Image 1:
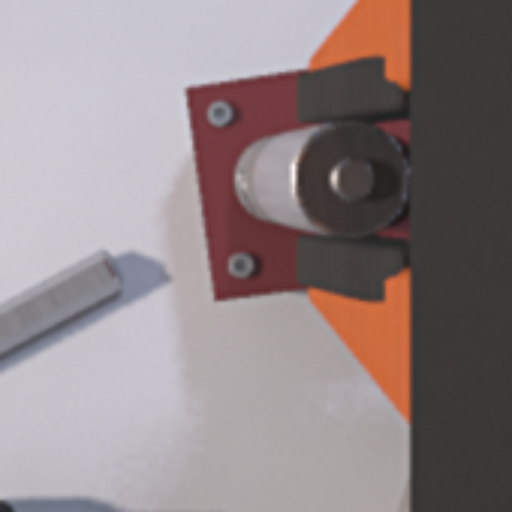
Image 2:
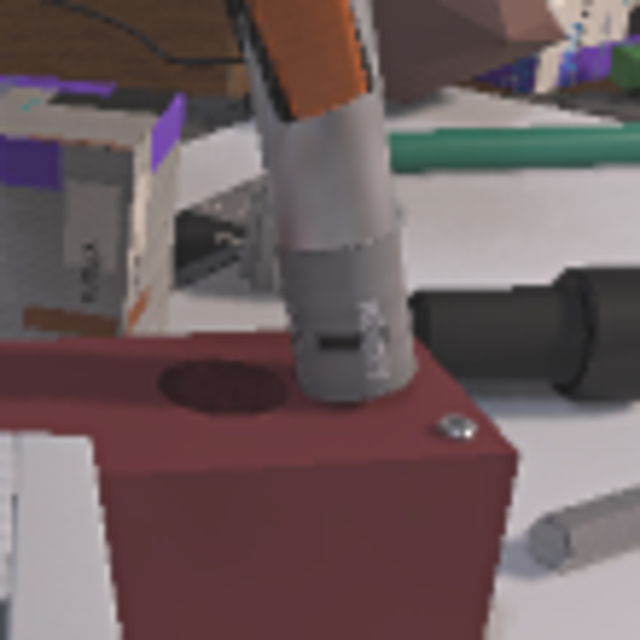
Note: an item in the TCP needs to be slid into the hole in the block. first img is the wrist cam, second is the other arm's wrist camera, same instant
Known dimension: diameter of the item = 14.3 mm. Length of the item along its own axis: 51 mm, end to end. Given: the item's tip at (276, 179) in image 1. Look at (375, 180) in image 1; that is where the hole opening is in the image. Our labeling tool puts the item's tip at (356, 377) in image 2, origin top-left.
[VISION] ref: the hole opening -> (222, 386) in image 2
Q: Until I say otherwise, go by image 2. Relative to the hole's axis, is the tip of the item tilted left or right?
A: right

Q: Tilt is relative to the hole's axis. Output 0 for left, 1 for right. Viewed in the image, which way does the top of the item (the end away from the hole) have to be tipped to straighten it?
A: 1
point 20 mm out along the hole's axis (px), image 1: (380, 175)
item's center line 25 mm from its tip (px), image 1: (307, 179)
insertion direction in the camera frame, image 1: [0.11, 0.05, 0.99]
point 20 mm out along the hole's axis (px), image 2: (236, 236)
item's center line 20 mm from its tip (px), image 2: (334, 227)
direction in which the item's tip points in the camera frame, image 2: [0.23, 0.89, 0.40]
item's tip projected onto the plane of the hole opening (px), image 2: (354, 389)
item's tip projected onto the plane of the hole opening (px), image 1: (277, 179)
